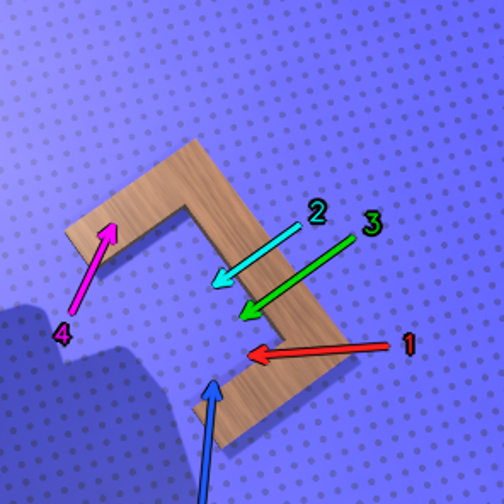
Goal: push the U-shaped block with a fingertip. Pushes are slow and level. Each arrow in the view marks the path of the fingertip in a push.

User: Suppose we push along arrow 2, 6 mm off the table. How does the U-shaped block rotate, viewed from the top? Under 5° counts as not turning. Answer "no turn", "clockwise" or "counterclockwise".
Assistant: no turn

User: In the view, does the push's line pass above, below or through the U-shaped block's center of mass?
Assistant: Through it

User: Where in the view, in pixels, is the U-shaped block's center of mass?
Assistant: (223, 280)

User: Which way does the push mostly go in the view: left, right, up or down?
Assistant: left
